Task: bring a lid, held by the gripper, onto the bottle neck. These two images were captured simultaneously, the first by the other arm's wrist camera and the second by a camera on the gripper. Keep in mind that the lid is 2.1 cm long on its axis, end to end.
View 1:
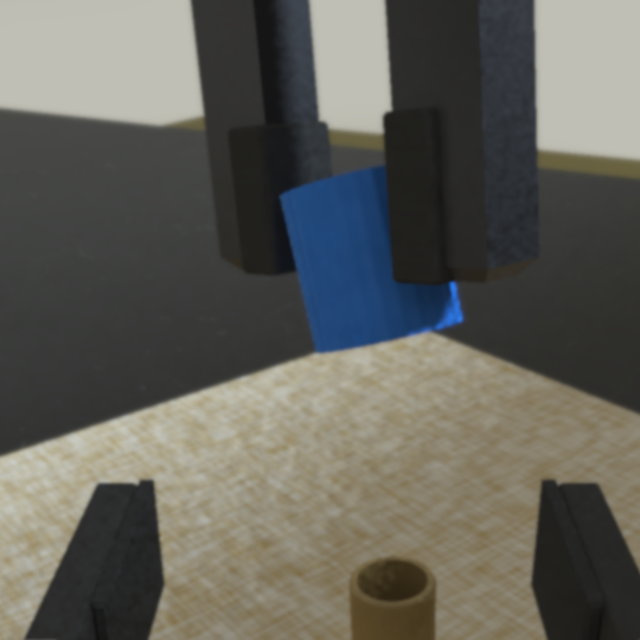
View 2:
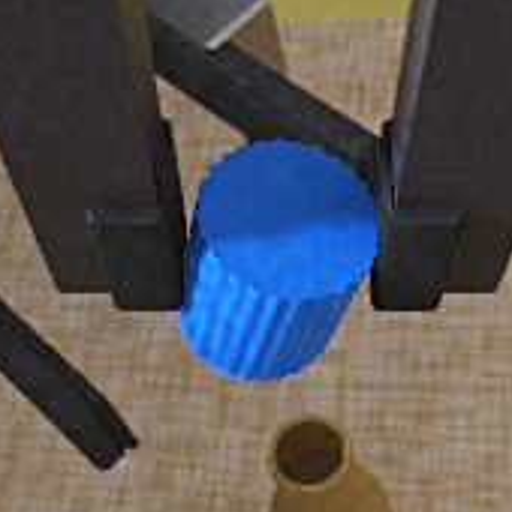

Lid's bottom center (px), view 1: (389, 336)
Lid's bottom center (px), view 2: (255, 308)
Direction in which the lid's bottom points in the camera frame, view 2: [-0.19, 0.42, 0.89]
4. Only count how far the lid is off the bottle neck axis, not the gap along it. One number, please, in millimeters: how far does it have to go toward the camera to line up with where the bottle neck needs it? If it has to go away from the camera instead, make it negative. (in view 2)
+1.3 mm
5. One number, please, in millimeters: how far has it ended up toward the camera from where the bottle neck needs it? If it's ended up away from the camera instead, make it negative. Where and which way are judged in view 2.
-1.3 mm
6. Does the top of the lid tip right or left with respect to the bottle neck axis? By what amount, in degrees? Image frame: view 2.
Right, 18.3°
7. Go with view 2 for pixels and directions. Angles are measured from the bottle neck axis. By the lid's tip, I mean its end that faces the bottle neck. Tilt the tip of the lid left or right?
Right
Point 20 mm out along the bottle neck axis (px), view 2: (290, 394)
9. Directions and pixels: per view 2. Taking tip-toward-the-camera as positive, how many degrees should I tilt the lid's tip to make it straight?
10.7 degrees
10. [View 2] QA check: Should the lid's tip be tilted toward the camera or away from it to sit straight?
The tip should be tilted 10.7° toward the camera.
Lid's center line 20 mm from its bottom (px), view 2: (287, 222)
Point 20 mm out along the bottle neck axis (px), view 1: (390, 469)
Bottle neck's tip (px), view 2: (309, 452)
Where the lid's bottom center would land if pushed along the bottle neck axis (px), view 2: (301, 446)
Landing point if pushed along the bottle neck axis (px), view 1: (393, 585)
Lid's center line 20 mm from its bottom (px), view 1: (356, 188)
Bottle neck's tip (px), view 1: (392, 579)
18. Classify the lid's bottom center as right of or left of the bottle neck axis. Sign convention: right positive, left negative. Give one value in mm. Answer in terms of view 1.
+0.1
